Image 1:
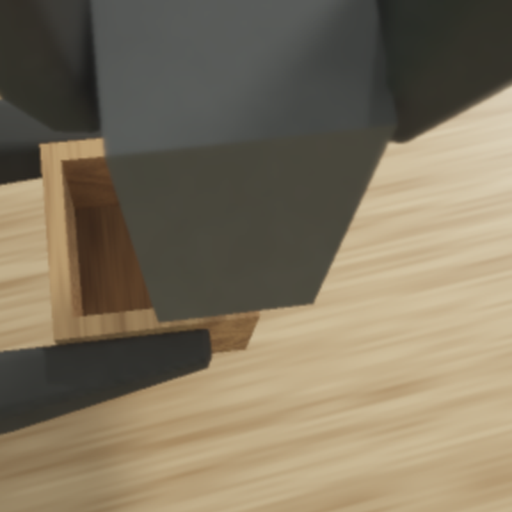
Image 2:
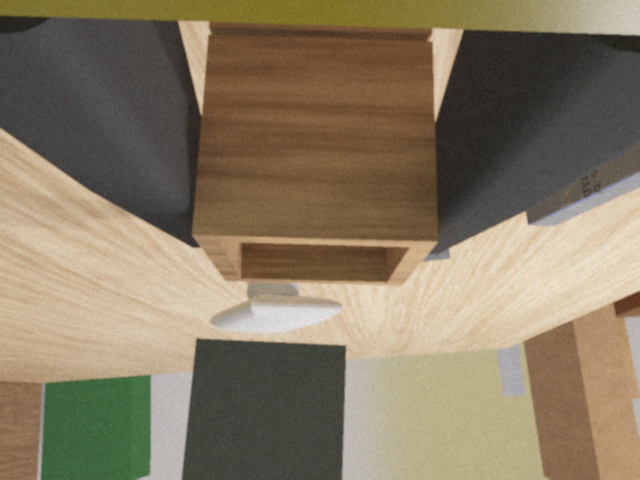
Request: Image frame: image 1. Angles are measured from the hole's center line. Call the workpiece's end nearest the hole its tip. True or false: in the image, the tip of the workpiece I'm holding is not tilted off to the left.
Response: True
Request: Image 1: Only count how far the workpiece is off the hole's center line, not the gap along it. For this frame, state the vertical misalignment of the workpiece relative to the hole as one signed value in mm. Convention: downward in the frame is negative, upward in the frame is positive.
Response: -5.5 mm
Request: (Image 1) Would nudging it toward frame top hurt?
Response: No
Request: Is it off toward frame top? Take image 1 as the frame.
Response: No
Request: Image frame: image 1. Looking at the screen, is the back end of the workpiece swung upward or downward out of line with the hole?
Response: downward
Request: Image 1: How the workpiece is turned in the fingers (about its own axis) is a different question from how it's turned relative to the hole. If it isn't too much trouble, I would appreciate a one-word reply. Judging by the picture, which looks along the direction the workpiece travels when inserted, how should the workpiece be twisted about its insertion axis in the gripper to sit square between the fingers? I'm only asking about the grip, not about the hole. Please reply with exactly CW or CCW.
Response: CW
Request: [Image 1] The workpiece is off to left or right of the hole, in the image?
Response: Right
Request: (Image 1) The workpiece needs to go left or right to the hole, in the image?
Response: Left
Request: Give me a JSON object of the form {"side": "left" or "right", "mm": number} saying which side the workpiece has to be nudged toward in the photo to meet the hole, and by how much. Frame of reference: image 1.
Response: {"side": "left", "mm": 14.0}
